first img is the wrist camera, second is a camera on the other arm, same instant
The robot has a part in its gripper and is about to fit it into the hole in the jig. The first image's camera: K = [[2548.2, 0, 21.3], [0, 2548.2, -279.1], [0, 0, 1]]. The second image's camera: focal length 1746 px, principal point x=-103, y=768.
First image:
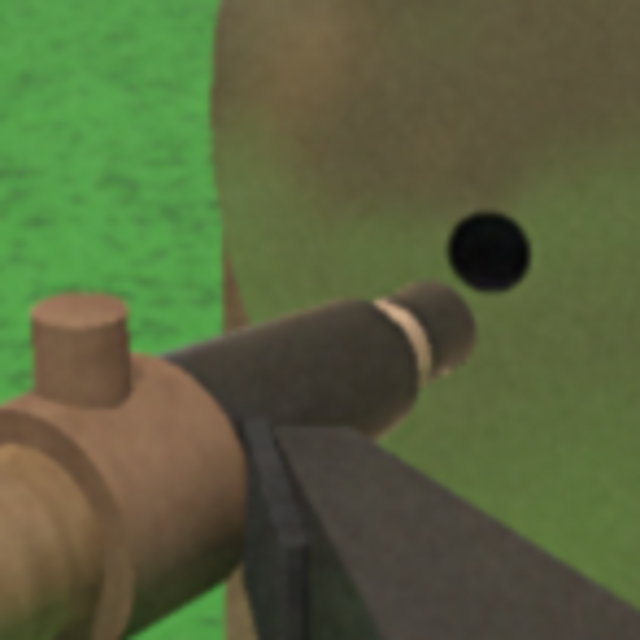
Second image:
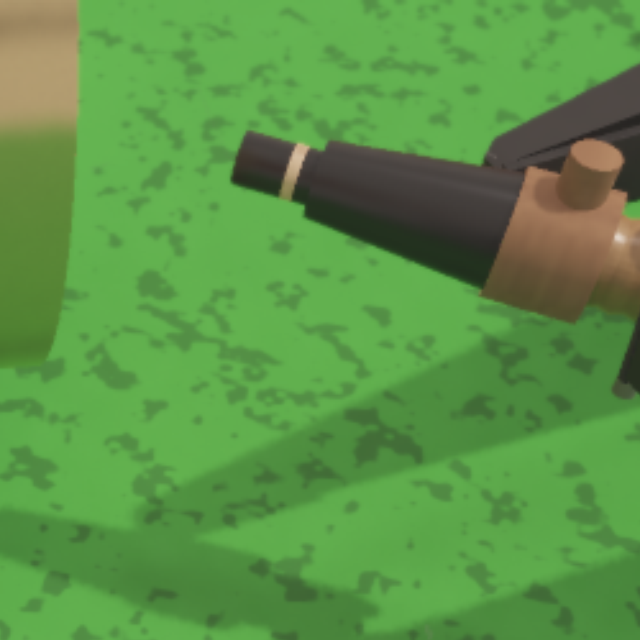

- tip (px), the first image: x=439, y=323
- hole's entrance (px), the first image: x=489, y=252
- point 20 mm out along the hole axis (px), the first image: x=464, y=330
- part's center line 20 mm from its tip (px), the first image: x=245, y=425
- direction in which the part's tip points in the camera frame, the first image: [0.67, -0.11, 0.74]
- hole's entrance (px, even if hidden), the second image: x=40, y=167
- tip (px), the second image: x=238, y=157
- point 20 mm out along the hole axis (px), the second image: x=227, y=154
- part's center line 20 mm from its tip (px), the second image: x=424, y=209
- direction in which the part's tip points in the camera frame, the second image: [-0.92, -0.34, 0.18]
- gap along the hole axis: 21 mm
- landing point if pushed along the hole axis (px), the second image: x=42, y=171
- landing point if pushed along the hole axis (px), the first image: x=467, y=242
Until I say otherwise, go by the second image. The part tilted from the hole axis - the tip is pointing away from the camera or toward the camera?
away
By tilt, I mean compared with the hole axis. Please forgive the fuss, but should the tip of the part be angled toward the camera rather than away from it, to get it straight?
Yes
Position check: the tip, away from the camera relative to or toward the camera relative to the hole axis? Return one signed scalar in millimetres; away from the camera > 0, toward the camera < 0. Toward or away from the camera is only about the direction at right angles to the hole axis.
-2
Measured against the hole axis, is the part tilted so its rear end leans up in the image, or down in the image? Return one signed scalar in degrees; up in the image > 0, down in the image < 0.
-19
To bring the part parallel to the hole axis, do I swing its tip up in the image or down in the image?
down
